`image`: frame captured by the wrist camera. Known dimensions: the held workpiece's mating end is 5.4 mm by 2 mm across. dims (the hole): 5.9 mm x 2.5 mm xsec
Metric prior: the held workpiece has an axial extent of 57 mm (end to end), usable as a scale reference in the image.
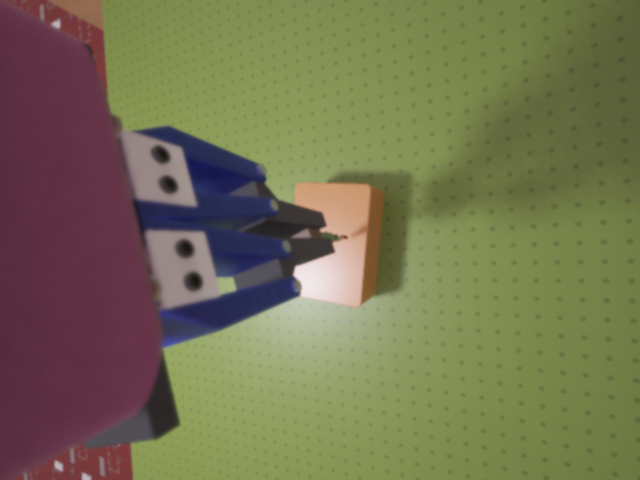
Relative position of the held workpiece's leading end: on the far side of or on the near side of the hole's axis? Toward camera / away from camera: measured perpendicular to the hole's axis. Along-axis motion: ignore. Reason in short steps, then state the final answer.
Tip at (341, 238), hole at (343, 237)
Gap along the axis ≈ 9.8 mm
Pushed straight in, it lands at (346, 238)
Its miss has a component of 2.2 px to the near side
Scale that way ≈ 1.35 px/mm
Offset = 2.2 / 1.35 = 1.6 mm
=> Near side
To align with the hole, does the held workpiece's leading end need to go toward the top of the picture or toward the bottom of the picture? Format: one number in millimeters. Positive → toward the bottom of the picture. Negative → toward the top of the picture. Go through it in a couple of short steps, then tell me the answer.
Tip at (341, 238), hole at (343, 237)
Gap along the axis ≈ 9.8 mm
Pushed straight in, it lands at (346, 238)
Its miss has a component of 1.5 px toward the bottom of the picture
Scale that way ≈ 1.44 px/mm
Offset = 1.5 / 1.44 = 1.0 mm
=> -1.0
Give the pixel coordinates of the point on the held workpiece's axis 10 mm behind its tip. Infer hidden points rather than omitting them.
(335, 238)
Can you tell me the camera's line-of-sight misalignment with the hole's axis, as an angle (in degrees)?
21 degrees
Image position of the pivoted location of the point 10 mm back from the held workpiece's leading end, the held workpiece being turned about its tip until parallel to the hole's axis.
(335, 239)
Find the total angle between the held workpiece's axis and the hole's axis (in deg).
2 degrees
